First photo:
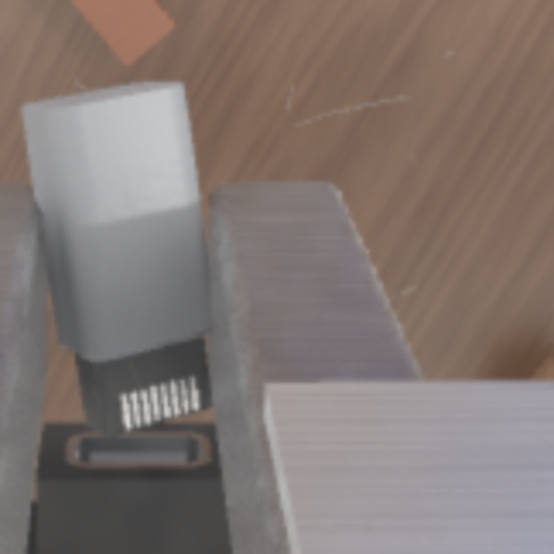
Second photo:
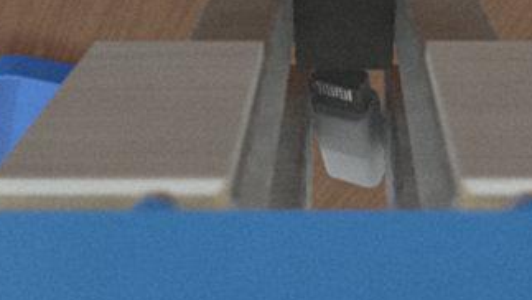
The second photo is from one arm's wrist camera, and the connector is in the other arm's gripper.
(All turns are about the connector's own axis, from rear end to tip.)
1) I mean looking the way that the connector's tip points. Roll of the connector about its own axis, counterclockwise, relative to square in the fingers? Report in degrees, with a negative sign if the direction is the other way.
25
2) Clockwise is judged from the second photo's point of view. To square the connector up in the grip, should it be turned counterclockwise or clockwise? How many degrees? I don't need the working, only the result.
counterclockwise, 25 degrees
